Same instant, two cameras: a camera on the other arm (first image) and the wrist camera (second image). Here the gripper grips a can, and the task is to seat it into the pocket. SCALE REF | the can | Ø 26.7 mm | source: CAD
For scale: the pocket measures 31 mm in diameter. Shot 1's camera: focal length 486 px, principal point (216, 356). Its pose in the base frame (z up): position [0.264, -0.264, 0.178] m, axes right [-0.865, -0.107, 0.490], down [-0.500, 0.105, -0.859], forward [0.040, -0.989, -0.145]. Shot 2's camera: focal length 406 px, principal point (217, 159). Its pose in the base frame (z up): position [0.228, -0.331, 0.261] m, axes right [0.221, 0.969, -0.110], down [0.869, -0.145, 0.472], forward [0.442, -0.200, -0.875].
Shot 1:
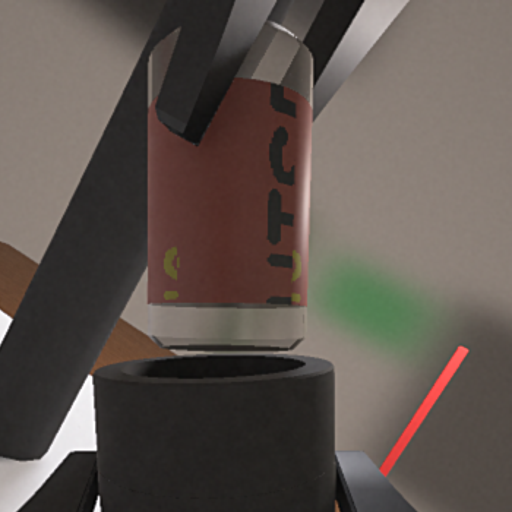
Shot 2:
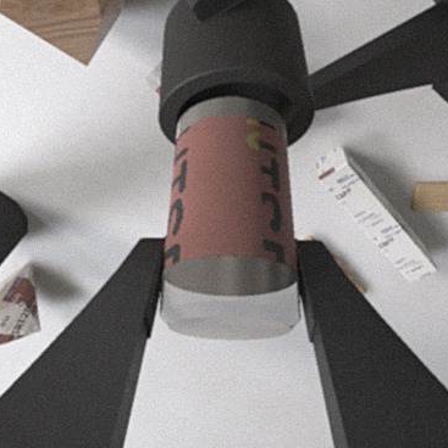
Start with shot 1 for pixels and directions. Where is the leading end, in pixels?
(226, 347)
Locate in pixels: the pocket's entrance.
(213, 364)
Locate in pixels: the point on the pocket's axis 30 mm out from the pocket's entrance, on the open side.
(207, 183)
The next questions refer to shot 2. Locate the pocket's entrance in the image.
(236, 122)
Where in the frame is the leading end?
(231, 127)
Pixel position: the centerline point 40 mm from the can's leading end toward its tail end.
(230, 288)
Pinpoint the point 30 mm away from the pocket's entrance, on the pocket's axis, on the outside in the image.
(242, 233)
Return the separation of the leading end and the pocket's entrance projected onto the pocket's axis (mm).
2.8 mm
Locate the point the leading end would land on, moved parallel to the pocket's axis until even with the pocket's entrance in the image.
(230, 118)
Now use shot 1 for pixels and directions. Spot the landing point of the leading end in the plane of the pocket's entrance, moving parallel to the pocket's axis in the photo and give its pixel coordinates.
(226, 363)
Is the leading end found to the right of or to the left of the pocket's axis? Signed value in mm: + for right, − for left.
2.3
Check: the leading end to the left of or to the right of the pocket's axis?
right
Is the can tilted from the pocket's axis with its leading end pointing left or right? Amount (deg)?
left, 2.7°
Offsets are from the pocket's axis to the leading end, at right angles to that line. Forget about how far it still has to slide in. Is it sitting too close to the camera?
No
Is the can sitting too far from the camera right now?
Yes
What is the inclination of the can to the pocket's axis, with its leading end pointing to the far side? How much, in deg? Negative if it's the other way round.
-1.9
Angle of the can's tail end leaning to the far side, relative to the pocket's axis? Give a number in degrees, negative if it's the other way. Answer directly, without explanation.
1.9
